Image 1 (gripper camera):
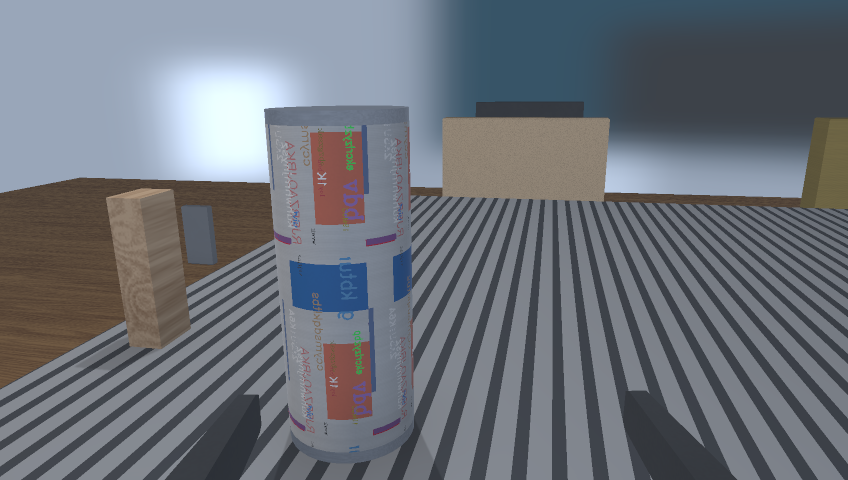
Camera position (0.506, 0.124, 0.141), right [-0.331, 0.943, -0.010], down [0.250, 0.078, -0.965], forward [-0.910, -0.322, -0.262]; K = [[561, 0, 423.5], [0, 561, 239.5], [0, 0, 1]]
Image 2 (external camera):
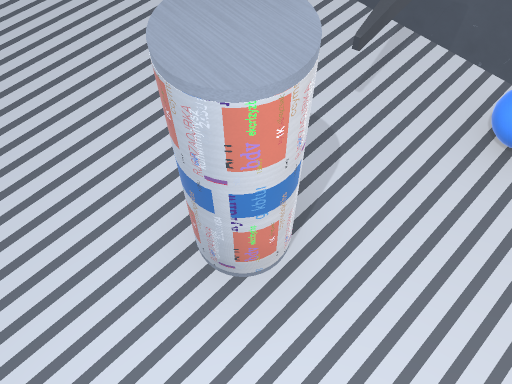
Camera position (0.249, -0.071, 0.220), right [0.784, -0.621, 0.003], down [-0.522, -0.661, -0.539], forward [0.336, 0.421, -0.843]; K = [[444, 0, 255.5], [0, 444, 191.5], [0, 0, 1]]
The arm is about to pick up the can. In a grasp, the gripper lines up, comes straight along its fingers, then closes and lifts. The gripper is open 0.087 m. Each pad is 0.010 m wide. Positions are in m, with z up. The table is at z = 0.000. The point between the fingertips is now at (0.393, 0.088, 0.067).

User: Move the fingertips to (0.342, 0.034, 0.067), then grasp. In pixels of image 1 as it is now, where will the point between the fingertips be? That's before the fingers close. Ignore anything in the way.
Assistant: (339, 304)

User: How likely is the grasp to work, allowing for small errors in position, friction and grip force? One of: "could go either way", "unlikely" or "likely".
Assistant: unlikely

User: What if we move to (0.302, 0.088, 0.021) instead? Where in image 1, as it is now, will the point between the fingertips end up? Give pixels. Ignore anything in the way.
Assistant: (509, 392)
